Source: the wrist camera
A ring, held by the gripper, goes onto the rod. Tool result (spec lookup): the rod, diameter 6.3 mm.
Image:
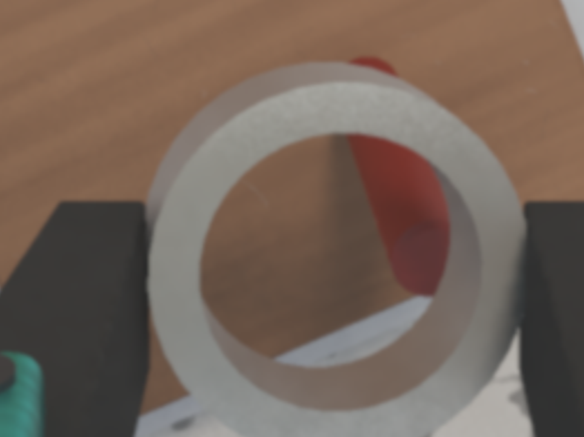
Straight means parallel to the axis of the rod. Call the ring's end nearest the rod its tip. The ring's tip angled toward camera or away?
away
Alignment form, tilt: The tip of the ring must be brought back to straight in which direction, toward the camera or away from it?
The tip must be brought back 10° toward the camera.
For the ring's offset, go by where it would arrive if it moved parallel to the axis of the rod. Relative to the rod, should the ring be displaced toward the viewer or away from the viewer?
Away from the viewer
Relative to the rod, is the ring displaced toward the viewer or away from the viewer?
Toward the viewer
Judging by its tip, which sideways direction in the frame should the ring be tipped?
Right
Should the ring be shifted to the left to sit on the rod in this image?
No
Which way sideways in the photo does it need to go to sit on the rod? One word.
right
